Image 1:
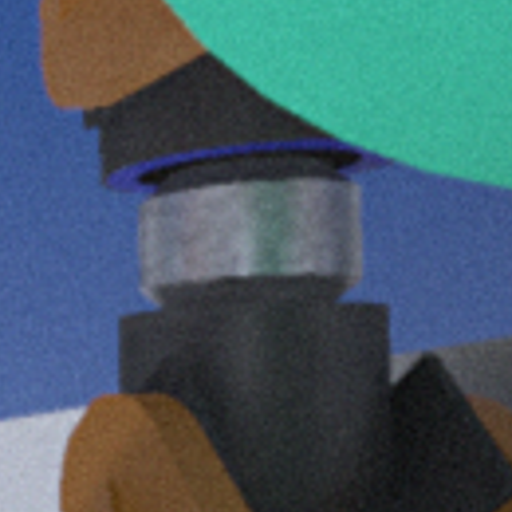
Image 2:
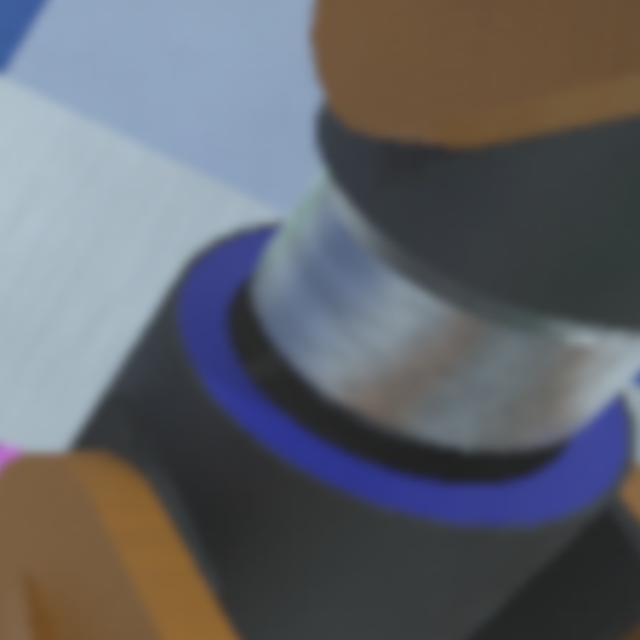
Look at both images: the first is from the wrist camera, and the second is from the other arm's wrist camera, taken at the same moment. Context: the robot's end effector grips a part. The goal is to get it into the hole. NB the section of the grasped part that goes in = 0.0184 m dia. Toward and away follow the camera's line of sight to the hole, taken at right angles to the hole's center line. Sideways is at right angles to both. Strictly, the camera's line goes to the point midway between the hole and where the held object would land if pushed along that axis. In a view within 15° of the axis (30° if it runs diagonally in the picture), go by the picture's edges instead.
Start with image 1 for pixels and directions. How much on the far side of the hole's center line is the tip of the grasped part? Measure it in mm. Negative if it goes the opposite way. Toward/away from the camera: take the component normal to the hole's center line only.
0.0
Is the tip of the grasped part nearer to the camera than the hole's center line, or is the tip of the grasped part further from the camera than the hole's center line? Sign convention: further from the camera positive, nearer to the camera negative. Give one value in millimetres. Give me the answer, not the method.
0.0
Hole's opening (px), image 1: [244, 169]
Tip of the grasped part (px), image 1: [244, 171]
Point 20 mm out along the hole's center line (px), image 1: [248, 372]
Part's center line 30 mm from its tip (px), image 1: [249, 476]
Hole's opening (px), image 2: [395, 364]
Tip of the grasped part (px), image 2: [396, 361]
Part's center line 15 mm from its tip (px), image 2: [554, 168]
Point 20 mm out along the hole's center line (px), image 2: [614, 96]
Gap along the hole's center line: 0.2 mm
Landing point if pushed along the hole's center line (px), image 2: [395, 363]
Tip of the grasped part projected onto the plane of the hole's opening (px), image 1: [244, 169]
